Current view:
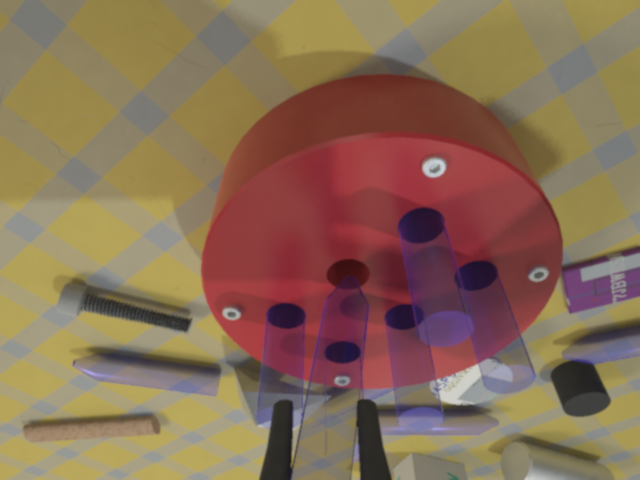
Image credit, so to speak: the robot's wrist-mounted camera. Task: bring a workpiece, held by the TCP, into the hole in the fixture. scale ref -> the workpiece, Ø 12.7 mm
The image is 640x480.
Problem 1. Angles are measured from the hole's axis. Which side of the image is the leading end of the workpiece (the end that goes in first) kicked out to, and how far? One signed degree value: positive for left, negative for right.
-8°
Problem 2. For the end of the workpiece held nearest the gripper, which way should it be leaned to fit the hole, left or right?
right
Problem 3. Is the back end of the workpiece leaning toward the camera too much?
Yes
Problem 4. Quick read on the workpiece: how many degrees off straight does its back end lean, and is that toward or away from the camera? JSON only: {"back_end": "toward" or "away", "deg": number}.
{"back_end": "toward", "deg": 3}
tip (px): (350, 279)
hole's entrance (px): (348, 274)
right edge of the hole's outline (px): (369, 273)
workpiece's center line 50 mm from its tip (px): (327, 430)
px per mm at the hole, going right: 3.3
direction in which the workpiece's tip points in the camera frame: [0.15, -0.62, 0.77]
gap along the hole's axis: 2 mm
